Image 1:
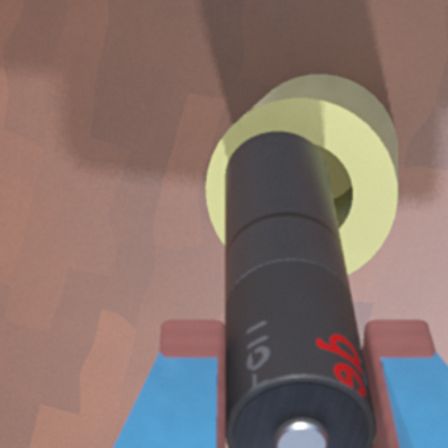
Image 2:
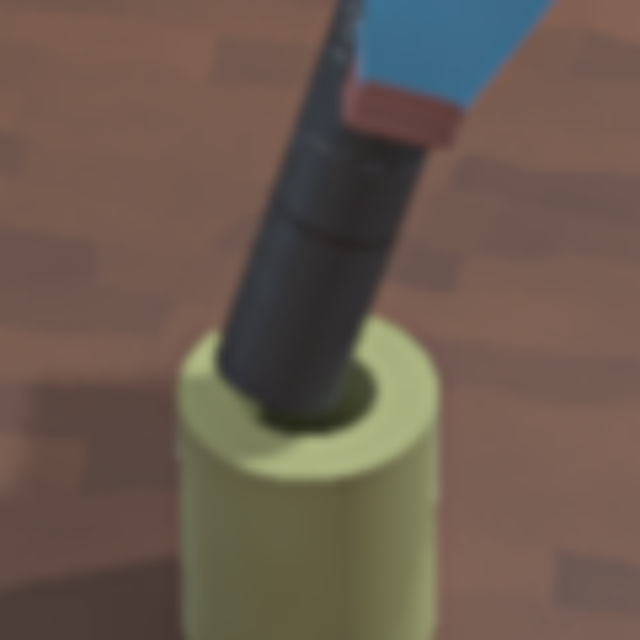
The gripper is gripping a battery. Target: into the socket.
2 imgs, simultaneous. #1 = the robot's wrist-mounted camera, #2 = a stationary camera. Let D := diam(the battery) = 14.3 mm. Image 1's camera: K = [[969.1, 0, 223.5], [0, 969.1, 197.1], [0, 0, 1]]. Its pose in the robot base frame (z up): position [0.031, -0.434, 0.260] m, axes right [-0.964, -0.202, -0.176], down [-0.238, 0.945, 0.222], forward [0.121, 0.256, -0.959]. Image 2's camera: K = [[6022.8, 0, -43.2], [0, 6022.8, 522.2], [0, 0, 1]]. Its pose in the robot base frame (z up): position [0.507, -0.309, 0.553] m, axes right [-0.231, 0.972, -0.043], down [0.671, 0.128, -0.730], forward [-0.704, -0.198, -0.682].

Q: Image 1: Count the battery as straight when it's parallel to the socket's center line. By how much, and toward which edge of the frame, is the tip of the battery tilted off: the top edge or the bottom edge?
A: 18° toward the top edge
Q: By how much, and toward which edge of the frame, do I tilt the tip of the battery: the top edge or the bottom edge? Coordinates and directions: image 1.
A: 18° toward the bottom edge
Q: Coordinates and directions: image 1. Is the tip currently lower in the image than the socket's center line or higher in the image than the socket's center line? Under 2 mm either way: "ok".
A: higher
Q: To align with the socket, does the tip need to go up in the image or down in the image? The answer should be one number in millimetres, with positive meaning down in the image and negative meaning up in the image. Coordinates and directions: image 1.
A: 3.4
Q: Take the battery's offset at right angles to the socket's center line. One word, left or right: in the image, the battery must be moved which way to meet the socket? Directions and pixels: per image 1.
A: right
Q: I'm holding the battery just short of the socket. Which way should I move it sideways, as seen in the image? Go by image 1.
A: Right.
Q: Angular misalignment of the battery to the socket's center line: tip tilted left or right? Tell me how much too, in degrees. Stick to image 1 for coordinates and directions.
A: left, 10 degrees
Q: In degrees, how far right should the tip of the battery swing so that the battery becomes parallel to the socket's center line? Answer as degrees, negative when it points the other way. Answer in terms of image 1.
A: 10
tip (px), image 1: [276, 175]
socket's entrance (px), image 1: [300, 193]
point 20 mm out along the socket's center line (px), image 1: [283, 229]
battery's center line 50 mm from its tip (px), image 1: [300, 435]
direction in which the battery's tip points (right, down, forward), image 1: [0.00, -0.51, 0.86]
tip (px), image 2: [275, 378]
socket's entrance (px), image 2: [307, 390]
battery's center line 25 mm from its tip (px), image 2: [346, 180]
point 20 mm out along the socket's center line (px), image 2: [307, 247]
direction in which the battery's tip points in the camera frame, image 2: [-0.27, 0.80, 0.53]
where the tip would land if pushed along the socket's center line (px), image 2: [275, 409]
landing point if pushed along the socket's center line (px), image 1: [280, 169]
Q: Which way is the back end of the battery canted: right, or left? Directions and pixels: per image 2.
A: It's canted right.
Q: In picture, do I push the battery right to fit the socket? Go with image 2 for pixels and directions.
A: Yes
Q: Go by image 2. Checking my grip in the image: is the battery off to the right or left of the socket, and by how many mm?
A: Left, 3.4 mm
